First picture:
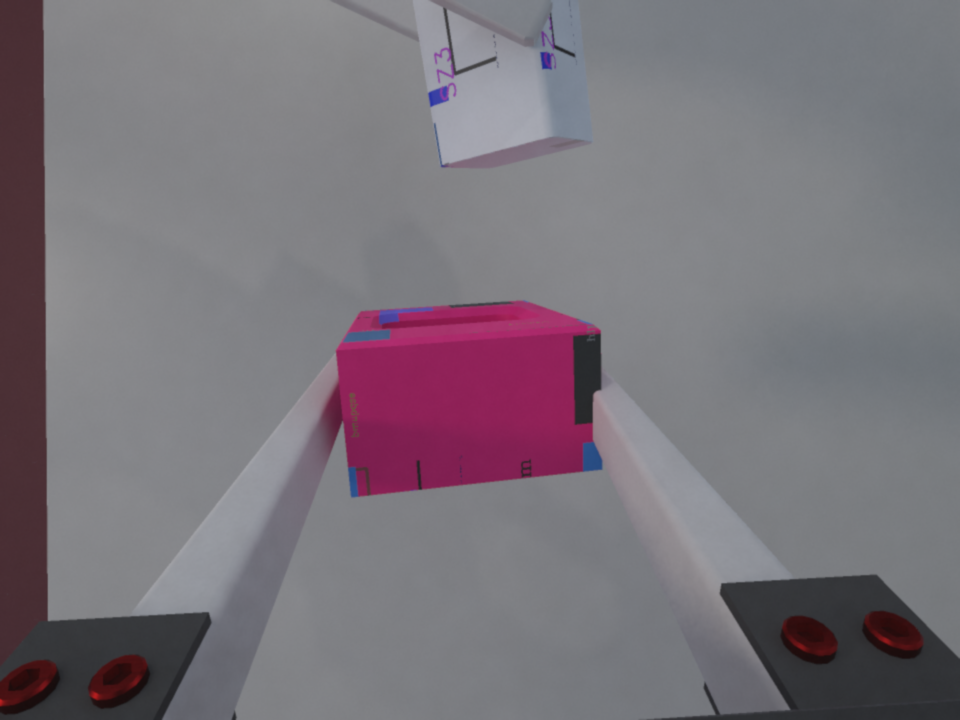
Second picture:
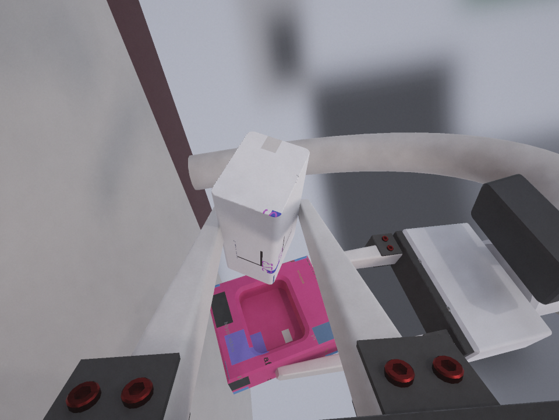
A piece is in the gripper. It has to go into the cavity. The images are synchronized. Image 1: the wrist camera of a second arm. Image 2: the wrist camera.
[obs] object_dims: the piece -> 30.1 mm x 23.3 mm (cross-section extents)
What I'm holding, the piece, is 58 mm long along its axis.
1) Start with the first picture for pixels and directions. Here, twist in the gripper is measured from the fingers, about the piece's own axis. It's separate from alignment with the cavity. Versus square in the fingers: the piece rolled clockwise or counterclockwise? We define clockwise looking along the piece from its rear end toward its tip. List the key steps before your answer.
Across its tip, its midline runs from [464, 168] to [576, 139]
Square in the fingers, that would run from [454, 166] to [582, 143]
So it's rolled about 25° clockwise
Final answer: Clockwise
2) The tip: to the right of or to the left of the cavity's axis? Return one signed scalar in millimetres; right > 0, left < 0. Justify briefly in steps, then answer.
Tip at [516, 155], cavity at [452, 316]
Gap along the axis ≈ 36.8 mm
Pushed straight in, it lands at [522, 312]
Its miss has a component of 70.5 px right
Scale that way ≈ 4.07 px/mm
Offset = 70.5 / 4.07 = 17.3 mm
Final answer: 17.3
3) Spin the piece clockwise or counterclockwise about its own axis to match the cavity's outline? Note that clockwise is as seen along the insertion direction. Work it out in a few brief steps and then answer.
Across its tip, its midline runs from [464, 168] to [576, 139]
Matched to the cavity, that would run from [453, 164] to [578, 146]
So it's rolled about 42° clockwise
Final answer: Counterclockwise
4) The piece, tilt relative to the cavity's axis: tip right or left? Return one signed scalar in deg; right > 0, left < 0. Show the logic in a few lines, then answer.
Tip at [516, 155]
20 mm back along its center line: [504, 62]
If it were straight, that would be at [513, 62]
The difference has a component of 9.2 px left
At about 4.42 px/mm, that's 9.2 / 4.42 = 2.1 mm
Its rear end leans asin(2.1 / 20) = 6° that way, so its tip points right
Final answer: 6
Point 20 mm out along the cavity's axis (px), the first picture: [447, 232]
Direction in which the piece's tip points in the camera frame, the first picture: [0.16, 0.97, 0.21]
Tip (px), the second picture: [261, 248]
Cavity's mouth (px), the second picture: [271, 312]
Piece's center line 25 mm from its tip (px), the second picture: [262, 221]
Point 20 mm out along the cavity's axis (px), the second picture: [270, 296]
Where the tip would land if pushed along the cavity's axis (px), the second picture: [264, 282]
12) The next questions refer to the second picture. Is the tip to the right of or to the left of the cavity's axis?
Left
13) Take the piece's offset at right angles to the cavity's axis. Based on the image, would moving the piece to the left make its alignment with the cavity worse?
Yes
